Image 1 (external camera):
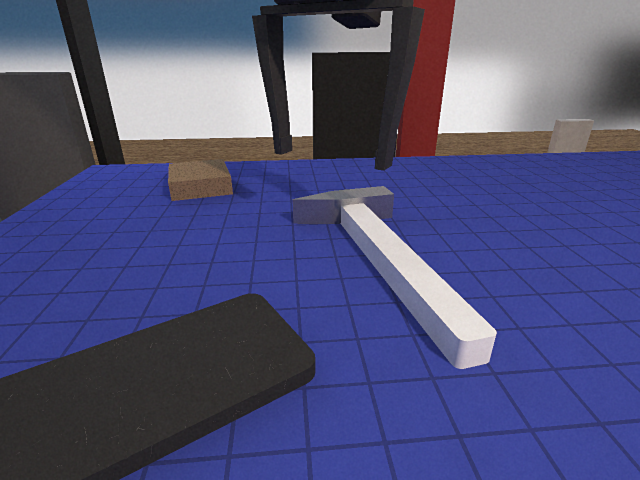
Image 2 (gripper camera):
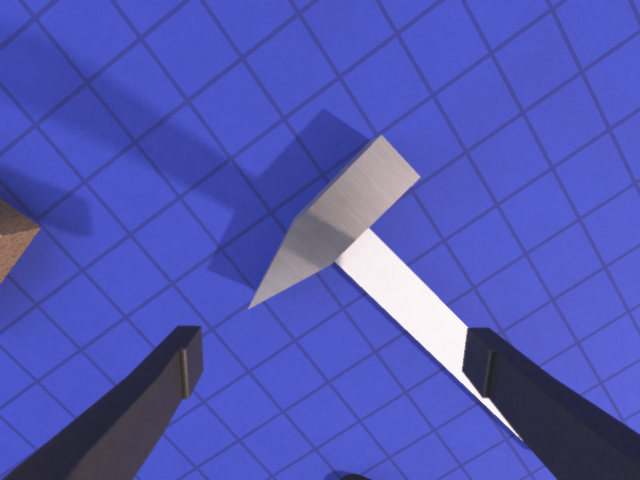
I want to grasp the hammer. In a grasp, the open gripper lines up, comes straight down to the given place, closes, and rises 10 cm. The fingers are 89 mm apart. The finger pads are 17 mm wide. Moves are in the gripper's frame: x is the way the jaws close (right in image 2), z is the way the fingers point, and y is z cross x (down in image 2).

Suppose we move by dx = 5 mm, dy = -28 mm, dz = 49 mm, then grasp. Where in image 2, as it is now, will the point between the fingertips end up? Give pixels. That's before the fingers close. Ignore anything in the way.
[339, 238]

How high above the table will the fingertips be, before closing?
18 mm

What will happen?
It's held firmly, and lifts cleanly.

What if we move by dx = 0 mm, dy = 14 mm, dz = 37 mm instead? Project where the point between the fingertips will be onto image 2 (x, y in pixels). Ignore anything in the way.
[327, 334]

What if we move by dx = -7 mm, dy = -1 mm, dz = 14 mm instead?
[314, 325]

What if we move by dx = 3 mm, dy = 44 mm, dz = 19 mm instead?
[334, 419]
